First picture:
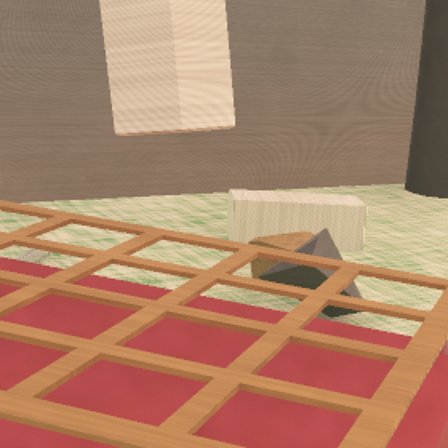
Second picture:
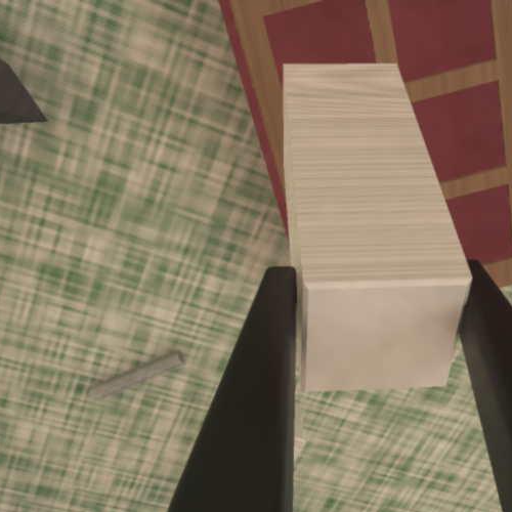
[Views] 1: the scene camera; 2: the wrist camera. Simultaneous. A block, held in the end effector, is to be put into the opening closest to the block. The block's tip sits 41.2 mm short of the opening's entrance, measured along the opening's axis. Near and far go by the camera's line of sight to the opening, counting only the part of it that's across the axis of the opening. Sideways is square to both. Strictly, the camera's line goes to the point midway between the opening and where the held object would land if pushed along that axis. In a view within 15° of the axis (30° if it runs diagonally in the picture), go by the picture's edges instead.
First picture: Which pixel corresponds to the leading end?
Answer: [176, 132]
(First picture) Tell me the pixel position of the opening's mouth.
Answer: [183, 251]
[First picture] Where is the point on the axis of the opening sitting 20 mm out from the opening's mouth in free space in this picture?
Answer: [185, 196]
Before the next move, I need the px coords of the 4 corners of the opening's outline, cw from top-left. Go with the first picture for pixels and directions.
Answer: [122, 254], [162, 234], [241, 248], [206, 269]
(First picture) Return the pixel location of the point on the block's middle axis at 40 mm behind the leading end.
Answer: [164, 9]
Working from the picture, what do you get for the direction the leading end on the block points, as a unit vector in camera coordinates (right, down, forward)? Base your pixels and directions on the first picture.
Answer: [0.07, 0.96, 0.27]
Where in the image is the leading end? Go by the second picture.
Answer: [337, 113]
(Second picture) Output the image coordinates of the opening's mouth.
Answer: [324, 54]
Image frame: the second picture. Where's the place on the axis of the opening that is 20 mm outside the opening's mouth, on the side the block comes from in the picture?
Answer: [332, 70]
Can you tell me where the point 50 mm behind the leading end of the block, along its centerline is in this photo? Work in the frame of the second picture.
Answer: [358, 225]
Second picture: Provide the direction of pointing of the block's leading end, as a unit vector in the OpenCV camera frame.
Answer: [-0.08, -0.67, 0.74]
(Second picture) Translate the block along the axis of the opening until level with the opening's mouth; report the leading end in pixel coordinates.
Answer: [320, 73]
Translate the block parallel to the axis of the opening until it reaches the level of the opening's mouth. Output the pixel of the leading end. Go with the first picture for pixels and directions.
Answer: [172, 247]
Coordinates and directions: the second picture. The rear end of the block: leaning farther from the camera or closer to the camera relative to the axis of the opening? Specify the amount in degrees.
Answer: Farther, 10°
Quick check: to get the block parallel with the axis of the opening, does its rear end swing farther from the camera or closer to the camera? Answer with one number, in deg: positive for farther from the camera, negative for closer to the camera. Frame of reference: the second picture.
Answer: -10
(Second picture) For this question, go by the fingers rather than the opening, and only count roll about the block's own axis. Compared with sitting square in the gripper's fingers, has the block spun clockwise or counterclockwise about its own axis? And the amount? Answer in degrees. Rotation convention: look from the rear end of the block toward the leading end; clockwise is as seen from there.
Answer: Clockwise, 4°
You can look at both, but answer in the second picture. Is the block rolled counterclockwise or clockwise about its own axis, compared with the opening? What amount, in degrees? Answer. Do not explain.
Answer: Clockwise, 14°
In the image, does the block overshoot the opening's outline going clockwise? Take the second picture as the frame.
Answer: Yes.
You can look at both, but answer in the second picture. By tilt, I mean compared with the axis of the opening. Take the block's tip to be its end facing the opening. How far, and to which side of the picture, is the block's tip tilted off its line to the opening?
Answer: 6° to the right
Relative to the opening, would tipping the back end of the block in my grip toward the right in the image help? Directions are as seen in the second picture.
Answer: Yes
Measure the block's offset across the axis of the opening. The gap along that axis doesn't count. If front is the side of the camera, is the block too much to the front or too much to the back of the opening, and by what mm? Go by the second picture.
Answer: Too much to the back, 5 mm.
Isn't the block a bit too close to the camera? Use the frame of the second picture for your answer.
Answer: No
